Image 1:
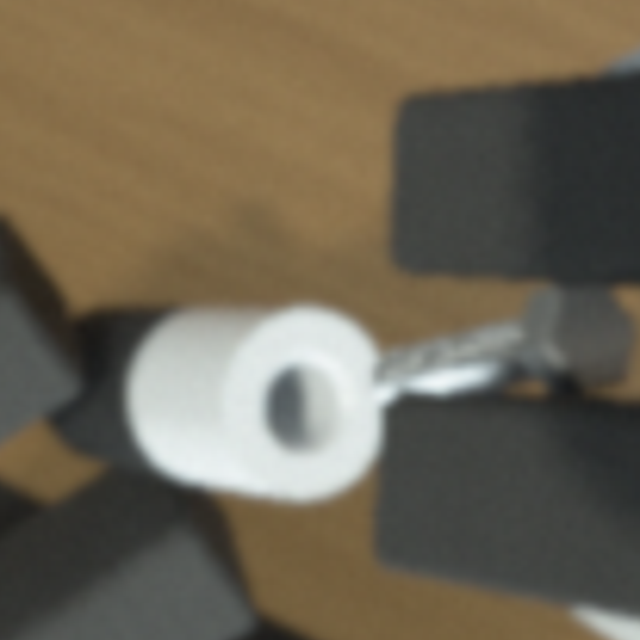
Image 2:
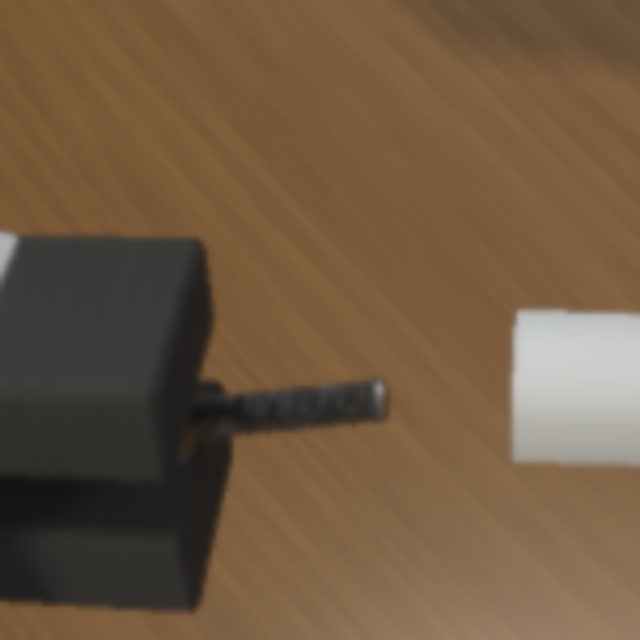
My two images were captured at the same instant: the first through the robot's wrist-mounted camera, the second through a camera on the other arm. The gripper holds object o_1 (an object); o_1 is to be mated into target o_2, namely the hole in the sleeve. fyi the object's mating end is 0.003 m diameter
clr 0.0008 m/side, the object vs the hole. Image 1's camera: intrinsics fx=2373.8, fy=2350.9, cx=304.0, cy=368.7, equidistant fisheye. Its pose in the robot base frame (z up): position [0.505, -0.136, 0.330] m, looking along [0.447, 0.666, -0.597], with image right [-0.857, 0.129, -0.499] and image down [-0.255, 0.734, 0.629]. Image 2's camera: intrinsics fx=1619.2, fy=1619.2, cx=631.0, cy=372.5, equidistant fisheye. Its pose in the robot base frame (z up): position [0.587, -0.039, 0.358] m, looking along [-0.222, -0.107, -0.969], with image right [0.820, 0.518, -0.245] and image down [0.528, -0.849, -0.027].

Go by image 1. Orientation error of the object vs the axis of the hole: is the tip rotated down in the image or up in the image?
down
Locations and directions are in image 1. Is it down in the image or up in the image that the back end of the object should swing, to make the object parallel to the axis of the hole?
down
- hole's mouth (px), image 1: [306, 404]
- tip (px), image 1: [394, 382]
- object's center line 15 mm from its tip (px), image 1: [582, 337]
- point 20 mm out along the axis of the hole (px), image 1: [535, 428]
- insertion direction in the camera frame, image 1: [-0.50, -0.04, 0.87]
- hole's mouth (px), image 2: [515, 386]
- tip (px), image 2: [384, 399]
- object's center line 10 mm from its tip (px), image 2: [237, 414]
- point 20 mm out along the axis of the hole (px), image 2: [205, 376]
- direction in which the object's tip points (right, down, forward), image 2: [0.99, -0.10, -0.06]
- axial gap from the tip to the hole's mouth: 8.4 mm
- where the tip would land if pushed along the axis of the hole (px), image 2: [514, 403]
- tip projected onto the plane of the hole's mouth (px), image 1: [307, 375]
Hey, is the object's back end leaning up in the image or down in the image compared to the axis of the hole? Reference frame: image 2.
down
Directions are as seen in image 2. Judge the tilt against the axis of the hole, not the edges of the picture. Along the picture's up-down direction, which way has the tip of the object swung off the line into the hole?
Upward
